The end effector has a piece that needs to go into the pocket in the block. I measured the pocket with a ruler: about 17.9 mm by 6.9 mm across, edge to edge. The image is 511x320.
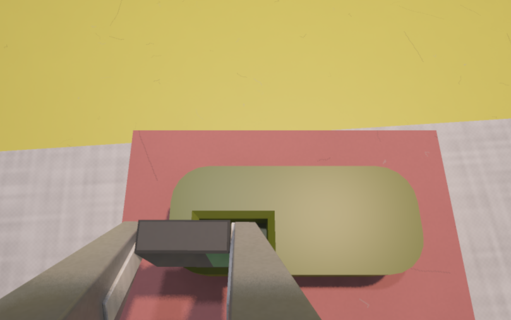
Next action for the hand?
Tilt the piece's back end 4 degrees toward the bottom of the picture, pivoting on its lower end. Shift the piece 8.3 mm to the right and 6.0 mm toward the top of the picture. Then push it straight in.

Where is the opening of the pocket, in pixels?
[233, 231]

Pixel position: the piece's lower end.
[195, 253]

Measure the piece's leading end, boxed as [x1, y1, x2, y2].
[160, 242, 231, 265]

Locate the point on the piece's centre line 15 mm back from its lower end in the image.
[186, 241]

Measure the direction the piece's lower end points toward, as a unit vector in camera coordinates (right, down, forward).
[0.00, 0.43, 0.90]

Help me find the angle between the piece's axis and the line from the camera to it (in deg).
11

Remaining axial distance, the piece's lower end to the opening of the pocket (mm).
Hard to tell when looking along the axis: roughly 2 to 13 mm. A look from the side would settle it.

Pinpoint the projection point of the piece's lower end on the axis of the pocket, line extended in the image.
[232, 226]

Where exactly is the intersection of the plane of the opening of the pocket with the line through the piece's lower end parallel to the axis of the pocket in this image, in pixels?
[199, 256]

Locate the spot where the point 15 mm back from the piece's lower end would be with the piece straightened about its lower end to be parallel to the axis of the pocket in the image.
[186, 246]
